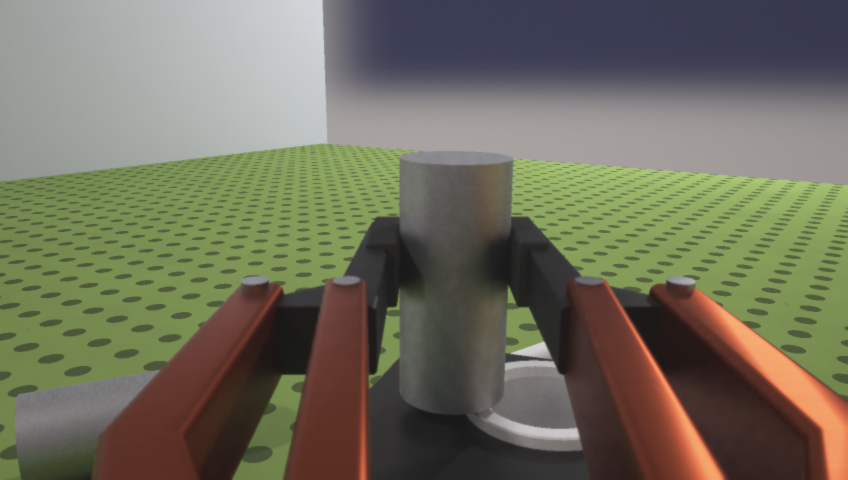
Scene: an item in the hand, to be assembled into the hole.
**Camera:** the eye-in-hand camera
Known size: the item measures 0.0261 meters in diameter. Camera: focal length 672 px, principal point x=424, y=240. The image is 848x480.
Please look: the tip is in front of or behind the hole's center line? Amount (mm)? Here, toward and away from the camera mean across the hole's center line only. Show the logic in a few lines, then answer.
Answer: Tip at x=451, y=389, hole at x=546, y=394
Gap along the axis ≈ 1.6 mm
Pushed straight in, it lands at x=451, y=395
Its miss has a component of 5.9 px toward the viewer
Scale that way ≈ 1.84 px/mm
Offset = 5.9 / 1.84 = 3.2 mm
So: in front, 3.2 mm

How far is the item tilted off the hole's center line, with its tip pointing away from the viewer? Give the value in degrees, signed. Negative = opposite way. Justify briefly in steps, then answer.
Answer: If it were straight, the item would be seen about 64° from end-on
It's seen about 64° from end-on
Its rear end leans 64 - 64 = 0°
So: 0

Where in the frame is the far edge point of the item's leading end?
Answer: x=455, y=367

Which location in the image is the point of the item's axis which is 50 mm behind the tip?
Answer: x=455, y=191

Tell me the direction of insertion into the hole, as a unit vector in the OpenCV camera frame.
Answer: [0.00, 0.97, 0.24]

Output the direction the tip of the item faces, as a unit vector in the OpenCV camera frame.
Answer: [-0.01, 0.97, 0.24]

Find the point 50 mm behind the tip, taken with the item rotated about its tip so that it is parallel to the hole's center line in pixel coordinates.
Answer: x=453, y=191
